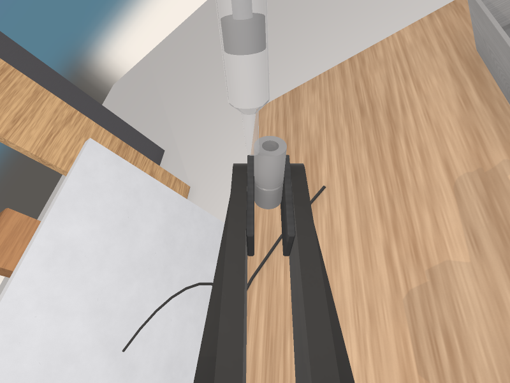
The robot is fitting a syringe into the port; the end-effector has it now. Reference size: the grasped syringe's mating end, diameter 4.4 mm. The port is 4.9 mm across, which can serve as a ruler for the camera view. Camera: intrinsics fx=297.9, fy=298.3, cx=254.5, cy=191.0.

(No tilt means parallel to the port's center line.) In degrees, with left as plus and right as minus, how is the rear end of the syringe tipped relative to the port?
+4°
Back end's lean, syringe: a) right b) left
b
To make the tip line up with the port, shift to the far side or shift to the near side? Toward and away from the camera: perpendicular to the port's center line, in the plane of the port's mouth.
Far side
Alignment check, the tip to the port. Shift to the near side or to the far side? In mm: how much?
4.2 mm to the far side
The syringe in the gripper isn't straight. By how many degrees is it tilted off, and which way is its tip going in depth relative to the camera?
6°, tip toward the camera
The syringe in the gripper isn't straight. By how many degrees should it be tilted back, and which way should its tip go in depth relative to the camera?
6°, tip away from the camera
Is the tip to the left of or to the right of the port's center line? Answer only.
Left
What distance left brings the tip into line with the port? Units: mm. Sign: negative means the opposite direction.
-5.0
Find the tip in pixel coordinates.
(252, 152)
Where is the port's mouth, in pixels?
(270, 145)
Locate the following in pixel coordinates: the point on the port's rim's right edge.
(278, 145)
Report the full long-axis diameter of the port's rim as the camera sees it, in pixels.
17
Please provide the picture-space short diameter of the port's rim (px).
11
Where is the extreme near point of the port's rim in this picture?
(270, 151)
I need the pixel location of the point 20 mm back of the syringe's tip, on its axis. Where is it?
(247, 80)
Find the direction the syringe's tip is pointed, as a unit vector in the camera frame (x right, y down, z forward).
[0.06, 0.75, 0.65]
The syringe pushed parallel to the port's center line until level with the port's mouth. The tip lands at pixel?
(252, 154)
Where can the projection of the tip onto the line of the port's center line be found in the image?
(270, 143)
